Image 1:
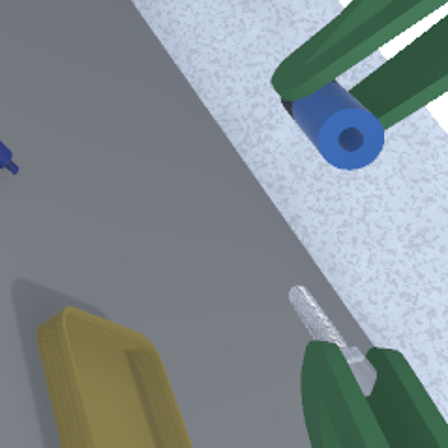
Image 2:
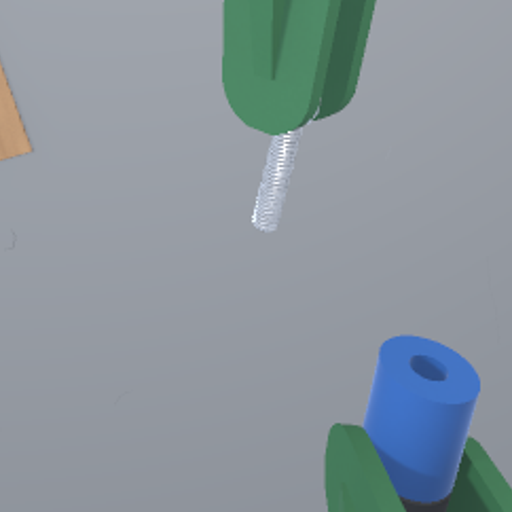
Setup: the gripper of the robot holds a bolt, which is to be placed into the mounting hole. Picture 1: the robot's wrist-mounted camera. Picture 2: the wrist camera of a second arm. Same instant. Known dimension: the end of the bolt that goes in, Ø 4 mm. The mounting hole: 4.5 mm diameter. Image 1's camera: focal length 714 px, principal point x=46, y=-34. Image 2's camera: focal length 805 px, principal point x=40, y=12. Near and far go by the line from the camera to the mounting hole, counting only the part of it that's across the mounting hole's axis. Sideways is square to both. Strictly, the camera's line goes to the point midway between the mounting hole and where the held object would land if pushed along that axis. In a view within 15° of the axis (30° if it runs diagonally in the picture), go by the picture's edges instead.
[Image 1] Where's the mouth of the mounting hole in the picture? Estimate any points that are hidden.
x=351, y=139
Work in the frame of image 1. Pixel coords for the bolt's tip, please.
x=298, y=295
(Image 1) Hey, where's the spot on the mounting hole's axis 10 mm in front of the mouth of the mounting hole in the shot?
x=374, y=164
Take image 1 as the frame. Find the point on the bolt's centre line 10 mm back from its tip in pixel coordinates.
x=320, y=327
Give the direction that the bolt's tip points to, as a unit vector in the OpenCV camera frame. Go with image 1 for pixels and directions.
[-0.01, -0.08, 1.00]
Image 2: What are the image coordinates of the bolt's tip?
x=264, y=224
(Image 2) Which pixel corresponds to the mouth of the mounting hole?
x=428, y=367
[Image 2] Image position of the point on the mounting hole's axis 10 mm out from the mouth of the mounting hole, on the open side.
x=445, y=300
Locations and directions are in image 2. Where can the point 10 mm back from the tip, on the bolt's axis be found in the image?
x=277, y=170
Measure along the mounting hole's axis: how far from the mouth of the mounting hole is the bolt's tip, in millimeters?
3 mm
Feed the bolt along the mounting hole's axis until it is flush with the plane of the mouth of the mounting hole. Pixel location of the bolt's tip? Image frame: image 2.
x=262, y=239
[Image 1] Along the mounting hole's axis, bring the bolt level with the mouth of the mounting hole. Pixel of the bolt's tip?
x=294, y=286
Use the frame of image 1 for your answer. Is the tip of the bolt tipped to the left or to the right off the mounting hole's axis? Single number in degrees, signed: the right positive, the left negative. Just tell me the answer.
-6
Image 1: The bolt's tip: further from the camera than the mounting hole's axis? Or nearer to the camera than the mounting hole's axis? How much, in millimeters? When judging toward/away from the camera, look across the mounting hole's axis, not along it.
19 mm further
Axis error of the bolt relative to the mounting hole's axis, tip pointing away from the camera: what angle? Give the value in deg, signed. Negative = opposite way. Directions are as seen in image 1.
3
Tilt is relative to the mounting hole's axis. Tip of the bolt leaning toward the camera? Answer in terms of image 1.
No
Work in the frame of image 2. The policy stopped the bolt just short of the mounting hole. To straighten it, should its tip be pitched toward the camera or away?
Its tip should be pitched toward the camera.
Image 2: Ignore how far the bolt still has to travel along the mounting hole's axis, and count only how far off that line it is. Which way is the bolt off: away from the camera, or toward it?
away
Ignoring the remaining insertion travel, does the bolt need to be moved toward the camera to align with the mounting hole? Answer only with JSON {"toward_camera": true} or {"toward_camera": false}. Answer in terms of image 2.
{"toward_camera": true}
